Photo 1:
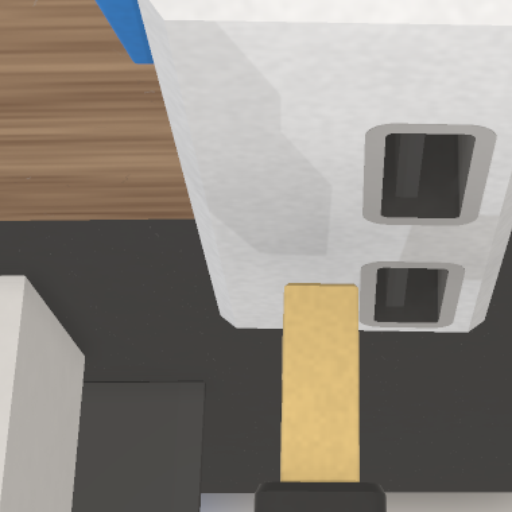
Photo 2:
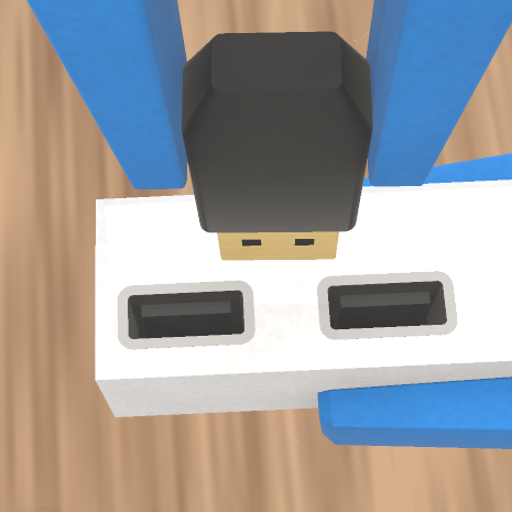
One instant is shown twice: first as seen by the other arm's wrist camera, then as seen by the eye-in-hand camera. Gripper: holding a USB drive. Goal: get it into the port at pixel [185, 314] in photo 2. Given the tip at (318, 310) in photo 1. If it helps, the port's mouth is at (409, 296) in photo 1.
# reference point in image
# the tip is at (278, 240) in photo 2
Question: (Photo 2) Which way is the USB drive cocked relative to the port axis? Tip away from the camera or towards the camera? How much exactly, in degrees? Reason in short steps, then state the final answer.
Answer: Tip at (278, 240)
30 mm back along its center line: (276, 114)
If it were straight, that would be at (285, 106)
The difference has a component of 6.8 px towards the camera
At about 11.07 px/mm, that's 6.8 / 11.07 = 0.6 mm
Its back end leans asin(0.6 / 30) = 1° that way, so its tip points away from the camera
Answer: Away, 1 degree
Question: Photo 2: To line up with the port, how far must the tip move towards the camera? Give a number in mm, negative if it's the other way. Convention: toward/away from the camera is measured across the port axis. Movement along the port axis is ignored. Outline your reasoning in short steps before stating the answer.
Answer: Photo 2: tip at (278, 240), port at (185, 314)
Photo 1: tip at (318, 310), port at (409, 296)
Let g be the gap along the axis, d the offset away from photo 2's camera, and s the offset to the right in photo 2
s ≈ 10.2 mm
In photo 2 it looks 5.9 mm out along the axis: 0.3 g + 0.94 d - 0.13 s = 5.9
In photo 1 it looks 0.9 mm out along the axis: 0.95 g - 0.01 d - 0.32 s = 0.9
Solving: g = 4.4 mm, d = 6.3 mm
Answer: 6.3
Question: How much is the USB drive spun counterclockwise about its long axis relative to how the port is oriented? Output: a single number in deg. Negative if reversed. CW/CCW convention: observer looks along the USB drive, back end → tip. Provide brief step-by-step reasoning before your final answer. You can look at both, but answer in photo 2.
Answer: Across its tip, its midline runs from (221, 241) to (335, 239)
Matched to the port, that would run from (221, 243) to (334, 237)
So it's rolled about 3° clockwise
Answer: -3
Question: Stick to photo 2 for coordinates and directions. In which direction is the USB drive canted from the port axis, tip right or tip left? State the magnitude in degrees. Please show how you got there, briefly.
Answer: Tip at (278, 240)
30 mm back along its center line: (276, 114)
If it were straight, that would be at (285, 106)
The difference has a component of 9.4 px left
At about 12.42 px/mm, that's 9.4 / 12.42 = 0.8 mm
Its back end leans asin(0.8 / 30) = 2° that way, so its tip points right
Answer: Right, 2 degrees
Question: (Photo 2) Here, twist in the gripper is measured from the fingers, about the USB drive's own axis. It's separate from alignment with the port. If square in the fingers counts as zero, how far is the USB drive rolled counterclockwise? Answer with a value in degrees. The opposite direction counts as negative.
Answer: 0
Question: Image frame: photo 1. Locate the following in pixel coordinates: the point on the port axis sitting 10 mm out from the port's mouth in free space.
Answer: (409, 434)
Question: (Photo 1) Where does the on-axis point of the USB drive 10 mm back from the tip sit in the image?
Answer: (317, 468)
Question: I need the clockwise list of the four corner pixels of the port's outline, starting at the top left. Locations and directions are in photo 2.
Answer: (127, 295), (242, 290), (244, 333), (128, 339)
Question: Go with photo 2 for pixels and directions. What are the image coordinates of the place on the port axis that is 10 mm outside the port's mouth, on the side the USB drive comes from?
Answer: (180, 284)
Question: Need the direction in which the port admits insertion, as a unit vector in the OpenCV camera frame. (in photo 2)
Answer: [0.02, 0.37, 0.93]
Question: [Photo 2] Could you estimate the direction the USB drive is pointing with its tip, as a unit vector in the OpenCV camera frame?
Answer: [0.05, 0.35, 0.94]
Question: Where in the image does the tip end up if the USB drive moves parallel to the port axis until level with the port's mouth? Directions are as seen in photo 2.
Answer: (277, 255)
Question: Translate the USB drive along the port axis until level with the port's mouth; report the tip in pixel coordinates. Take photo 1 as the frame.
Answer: (320, 245)
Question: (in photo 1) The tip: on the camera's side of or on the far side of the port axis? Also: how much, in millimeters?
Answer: Camera's side, 10.2 mm
